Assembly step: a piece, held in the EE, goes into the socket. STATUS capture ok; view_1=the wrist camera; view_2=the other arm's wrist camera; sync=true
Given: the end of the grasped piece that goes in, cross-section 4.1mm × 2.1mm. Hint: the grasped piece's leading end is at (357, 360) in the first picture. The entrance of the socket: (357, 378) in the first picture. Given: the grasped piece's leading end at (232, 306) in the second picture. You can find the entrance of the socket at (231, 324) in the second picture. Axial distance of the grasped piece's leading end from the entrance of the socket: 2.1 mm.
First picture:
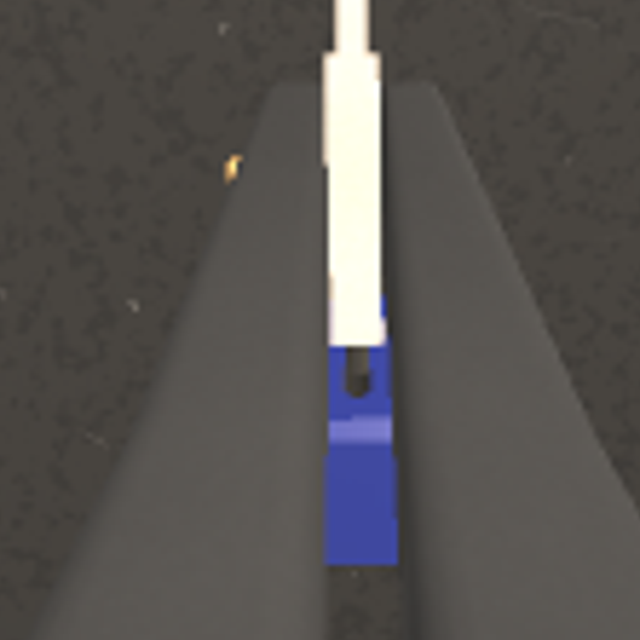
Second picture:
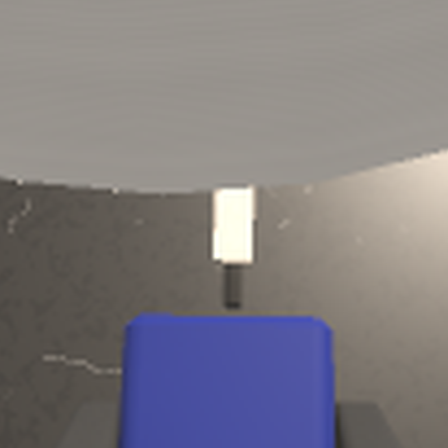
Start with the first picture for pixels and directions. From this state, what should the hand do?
It's lined up and straight, so push it straight in.
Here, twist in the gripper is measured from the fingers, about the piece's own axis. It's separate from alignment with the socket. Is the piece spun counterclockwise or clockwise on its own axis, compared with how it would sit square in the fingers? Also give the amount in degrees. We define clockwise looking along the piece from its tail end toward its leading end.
Hard to tell from this view: somewhere between 18 deg clockwise and 23 deg counterclockwise. A closer look or another angle would help.
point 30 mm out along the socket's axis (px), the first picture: (351, 95)
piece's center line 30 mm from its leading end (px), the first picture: (352, 73)
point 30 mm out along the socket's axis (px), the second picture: (236, 80)
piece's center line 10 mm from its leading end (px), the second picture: (234, 222)
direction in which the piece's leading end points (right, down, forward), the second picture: [-0.03, 0.96, -0.28]
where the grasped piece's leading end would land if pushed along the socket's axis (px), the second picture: (232, 324)
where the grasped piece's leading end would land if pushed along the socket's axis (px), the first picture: (357, 378)
